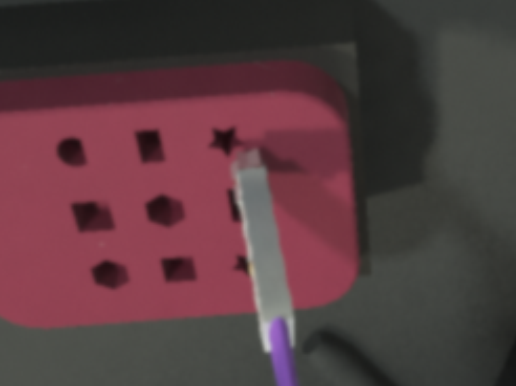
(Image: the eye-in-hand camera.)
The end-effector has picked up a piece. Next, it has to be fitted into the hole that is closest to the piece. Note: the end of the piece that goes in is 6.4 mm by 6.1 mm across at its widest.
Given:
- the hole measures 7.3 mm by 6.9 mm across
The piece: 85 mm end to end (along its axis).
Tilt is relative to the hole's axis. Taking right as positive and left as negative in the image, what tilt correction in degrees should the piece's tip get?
11°

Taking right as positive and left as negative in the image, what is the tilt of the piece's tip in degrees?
-11°

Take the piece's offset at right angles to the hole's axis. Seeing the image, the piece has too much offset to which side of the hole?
The right

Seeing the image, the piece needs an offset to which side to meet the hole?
The left

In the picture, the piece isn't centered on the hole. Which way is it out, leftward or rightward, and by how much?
Rightward, 4 mm

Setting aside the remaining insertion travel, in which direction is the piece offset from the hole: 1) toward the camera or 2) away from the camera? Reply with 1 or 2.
2

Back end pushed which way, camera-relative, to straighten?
Toward the camera.

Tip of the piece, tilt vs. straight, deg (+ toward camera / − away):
12°
